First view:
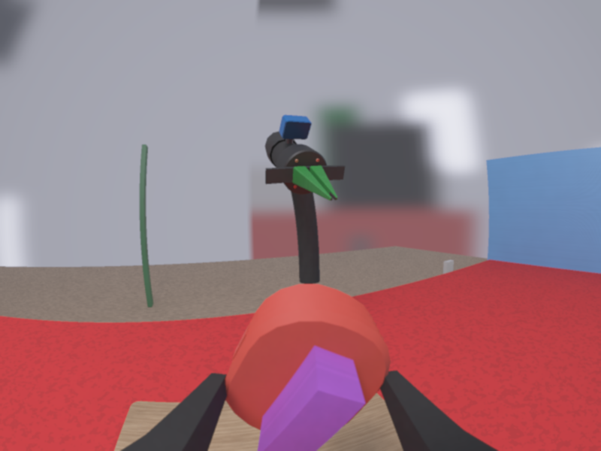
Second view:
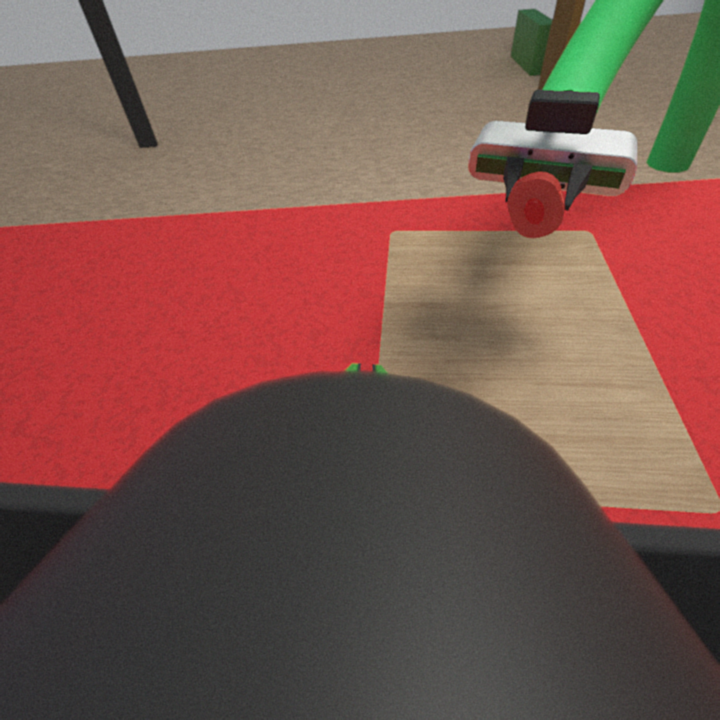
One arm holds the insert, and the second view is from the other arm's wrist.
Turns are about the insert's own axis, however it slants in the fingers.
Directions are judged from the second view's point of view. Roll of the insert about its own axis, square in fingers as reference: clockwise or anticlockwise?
anticlockwise
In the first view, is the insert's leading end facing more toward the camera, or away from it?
away
